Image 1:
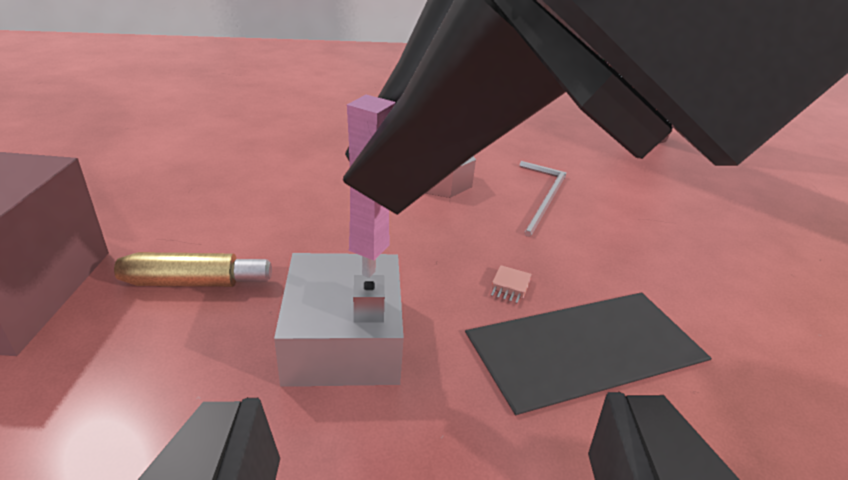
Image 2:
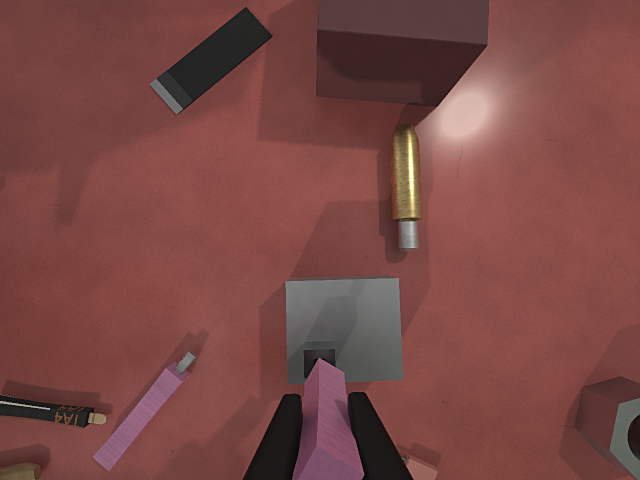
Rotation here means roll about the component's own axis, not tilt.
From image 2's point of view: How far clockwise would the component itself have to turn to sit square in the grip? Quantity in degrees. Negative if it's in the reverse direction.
-31.6

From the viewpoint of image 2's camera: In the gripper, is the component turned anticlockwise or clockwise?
Clockwise

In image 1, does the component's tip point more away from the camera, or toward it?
Away
